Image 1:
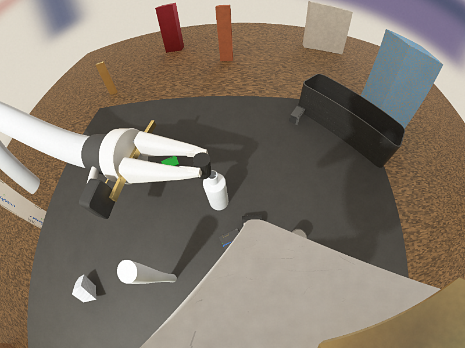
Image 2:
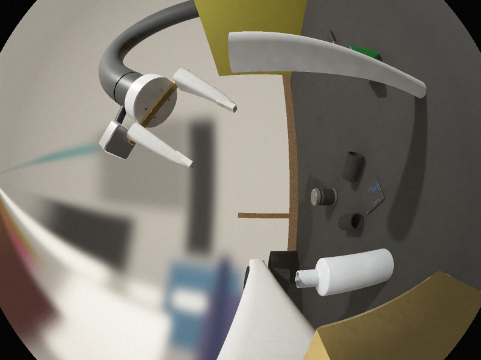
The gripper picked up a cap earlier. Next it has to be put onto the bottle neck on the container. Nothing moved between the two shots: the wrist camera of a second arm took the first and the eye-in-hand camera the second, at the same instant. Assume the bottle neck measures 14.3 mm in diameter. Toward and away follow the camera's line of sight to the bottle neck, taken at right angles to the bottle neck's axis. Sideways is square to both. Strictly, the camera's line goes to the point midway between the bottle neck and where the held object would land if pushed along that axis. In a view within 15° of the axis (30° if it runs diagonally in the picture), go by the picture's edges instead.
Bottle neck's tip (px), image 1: (212, 174)
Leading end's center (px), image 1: (203, 172)
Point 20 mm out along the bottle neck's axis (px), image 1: (209, 166)
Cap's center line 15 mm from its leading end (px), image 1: (202, 166)
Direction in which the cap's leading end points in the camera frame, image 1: [-0.06, 0.49, 0.87]
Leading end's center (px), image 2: (287, 282)
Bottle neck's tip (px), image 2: (297, 279)
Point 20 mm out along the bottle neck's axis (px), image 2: (271, 280)
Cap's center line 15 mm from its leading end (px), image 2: (266, 280)
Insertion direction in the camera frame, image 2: [1.00, 0.01, -0.10]
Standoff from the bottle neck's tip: 9.7 mm
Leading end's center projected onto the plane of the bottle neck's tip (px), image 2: (300, 281)
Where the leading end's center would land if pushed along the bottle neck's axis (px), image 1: (204, 176)

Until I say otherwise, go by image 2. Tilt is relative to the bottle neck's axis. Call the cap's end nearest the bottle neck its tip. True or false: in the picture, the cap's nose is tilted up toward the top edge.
False

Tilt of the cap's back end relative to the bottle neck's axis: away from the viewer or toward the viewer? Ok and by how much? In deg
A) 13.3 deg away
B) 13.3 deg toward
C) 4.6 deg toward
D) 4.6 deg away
D

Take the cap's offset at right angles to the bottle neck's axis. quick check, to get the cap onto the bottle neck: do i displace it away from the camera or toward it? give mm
away from the camera, 9.8 mm

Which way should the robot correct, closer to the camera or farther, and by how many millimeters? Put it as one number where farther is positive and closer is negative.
+9.8 mm
